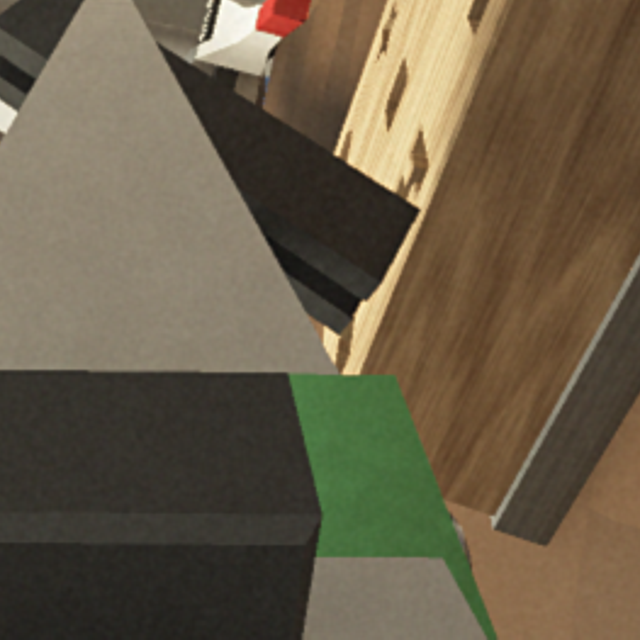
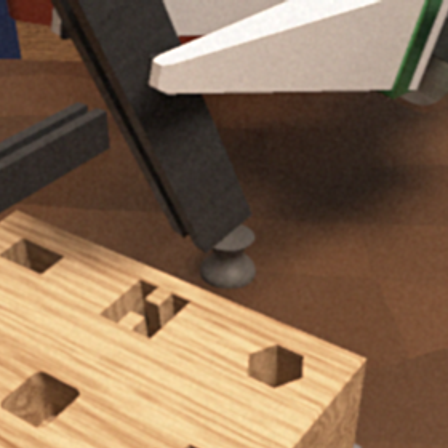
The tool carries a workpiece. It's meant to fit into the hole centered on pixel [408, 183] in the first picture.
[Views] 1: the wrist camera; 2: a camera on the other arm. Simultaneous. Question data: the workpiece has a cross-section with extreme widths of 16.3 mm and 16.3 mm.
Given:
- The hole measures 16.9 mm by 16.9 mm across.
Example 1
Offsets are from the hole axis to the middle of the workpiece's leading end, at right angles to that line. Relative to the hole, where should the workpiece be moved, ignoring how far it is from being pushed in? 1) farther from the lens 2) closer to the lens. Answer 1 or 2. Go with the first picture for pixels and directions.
1
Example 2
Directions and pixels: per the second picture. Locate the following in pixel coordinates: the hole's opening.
(144, 306)
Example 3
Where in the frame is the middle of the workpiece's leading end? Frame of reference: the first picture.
(379, 273)
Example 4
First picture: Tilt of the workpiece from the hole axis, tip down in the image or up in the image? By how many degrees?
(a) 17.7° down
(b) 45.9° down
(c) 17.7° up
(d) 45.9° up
a
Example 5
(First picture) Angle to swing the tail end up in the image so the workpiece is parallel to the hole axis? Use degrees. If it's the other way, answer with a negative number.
-17.7
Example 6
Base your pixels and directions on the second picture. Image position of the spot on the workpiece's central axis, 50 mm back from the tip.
(129, 49)
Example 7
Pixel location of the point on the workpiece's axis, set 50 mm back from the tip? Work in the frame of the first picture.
(114, 96)
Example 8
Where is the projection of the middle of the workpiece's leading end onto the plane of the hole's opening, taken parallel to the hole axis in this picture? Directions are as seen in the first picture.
(424, 286)
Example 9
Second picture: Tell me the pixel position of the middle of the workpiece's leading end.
(212, 222)
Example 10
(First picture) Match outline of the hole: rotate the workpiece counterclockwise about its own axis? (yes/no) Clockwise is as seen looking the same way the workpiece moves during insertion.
Yes
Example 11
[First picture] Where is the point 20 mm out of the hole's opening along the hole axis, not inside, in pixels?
(300, 153)
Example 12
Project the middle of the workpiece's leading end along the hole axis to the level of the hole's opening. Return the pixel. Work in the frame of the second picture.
(213, 244)
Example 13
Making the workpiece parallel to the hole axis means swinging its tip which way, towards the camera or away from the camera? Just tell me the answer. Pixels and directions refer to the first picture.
Away
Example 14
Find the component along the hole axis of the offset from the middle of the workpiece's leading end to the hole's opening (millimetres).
6.7 mm
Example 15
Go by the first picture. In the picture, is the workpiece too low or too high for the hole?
It's too low in the picture.
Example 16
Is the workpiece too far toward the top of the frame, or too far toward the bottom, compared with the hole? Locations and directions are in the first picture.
Too far toward the bottom
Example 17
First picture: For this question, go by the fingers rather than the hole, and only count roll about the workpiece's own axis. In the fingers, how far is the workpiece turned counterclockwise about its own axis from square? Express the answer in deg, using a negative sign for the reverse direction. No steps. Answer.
-13.3
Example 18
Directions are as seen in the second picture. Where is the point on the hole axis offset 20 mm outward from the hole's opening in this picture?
(134, 239)
